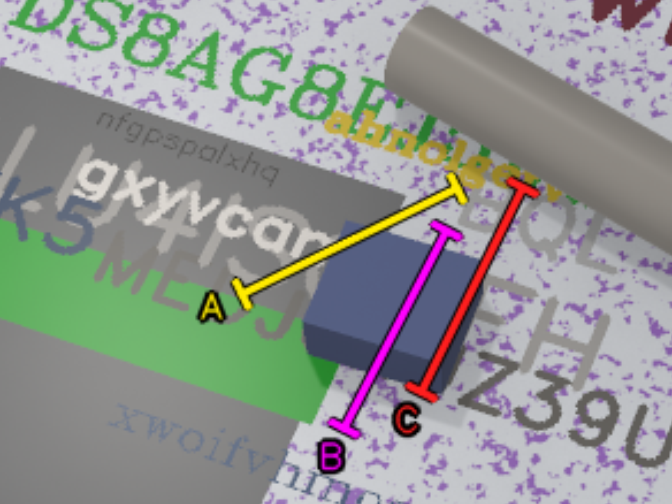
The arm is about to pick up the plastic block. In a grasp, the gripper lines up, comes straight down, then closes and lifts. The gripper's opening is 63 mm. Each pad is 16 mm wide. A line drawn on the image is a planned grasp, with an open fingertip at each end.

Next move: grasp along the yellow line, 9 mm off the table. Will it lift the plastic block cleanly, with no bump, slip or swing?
No.
